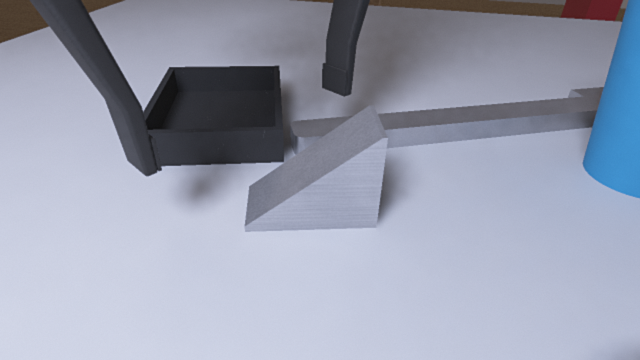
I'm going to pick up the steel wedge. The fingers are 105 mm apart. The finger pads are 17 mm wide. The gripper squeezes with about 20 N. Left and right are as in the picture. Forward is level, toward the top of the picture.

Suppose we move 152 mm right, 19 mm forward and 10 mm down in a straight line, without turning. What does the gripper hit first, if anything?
The steel wedge
